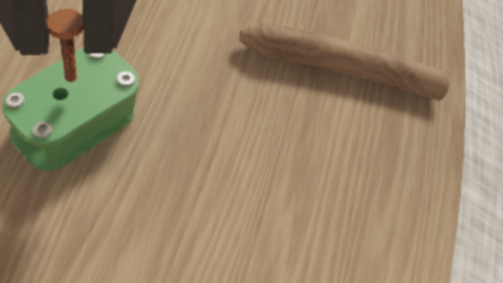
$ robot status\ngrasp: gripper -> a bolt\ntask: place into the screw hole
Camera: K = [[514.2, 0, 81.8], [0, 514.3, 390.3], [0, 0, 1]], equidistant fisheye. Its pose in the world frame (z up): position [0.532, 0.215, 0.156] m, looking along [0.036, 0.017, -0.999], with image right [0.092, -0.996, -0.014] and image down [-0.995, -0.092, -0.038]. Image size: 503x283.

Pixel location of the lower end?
(71, 77)
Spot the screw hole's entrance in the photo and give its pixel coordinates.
(60, 93)
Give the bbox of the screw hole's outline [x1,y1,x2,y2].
[52, 87, 68, 100]
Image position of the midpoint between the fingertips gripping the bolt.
(66, 39)
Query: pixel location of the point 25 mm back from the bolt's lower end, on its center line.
(65, 23)
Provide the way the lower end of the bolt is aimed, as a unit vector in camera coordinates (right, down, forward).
[0.04, 0.04, 1.00]
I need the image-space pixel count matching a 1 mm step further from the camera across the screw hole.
2.5
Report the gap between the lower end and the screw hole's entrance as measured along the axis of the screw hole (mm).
7.3 mm
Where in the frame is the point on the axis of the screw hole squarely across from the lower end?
(59, 80)
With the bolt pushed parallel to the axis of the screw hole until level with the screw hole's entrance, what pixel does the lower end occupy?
(71, 91)
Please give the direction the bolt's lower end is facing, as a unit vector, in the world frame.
[0.00, -0.03, -1.00]
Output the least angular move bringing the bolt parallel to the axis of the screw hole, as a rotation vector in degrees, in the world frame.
[2, 0, 0]
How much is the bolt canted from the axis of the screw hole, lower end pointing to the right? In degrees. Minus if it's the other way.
1.5
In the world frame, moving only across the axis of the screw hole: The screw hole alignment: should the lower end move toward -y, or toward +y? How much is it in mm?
+y, 3.4 mm
